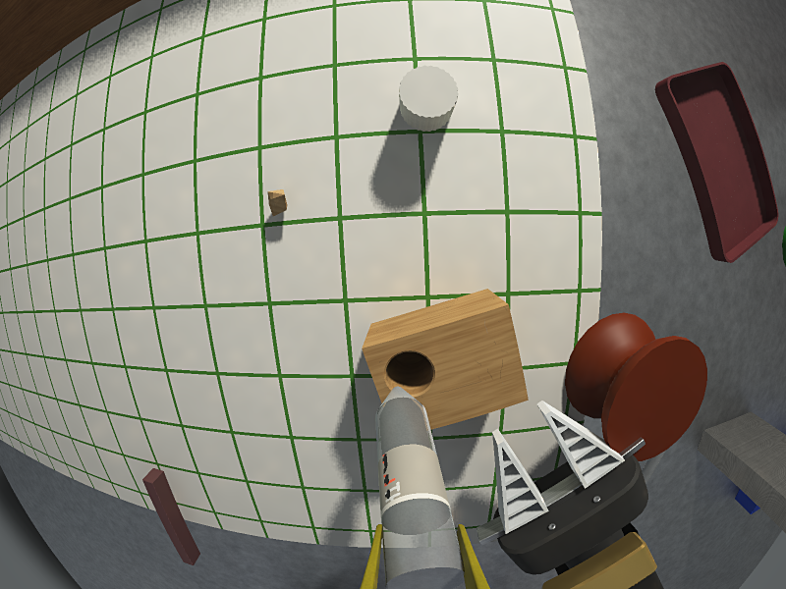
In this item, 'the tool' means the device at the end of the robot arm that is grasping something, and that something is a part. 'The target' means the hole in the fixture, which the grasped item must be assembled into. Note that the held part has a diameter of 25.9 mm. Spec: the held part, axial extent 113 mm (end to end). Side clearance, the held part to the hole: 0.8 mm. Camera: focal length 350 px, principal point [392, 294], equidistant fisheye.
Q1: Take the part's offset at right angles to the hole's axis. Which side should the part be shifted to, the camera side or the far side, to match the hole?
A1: The camera side, 6.2 mm.

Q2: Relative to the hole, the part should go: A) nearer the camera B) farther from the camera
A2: A

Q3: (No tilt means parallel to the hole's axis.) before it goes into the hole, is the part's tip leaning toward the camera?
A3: yes

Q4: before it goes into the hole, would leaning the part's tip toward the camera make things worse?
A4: yes

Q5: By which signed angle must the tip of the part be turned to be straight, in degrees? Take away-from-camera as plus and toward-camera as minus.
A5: +9.0°

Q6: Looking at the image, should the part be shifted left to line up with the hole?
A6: No

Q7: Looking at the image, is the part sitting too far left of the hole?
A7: Yes

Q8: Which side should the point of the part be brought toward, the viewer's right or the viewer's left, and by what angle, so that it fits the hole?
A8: The viewer's right, 6.6°

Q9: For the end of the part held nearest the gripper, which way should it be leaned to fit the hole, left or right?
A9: left
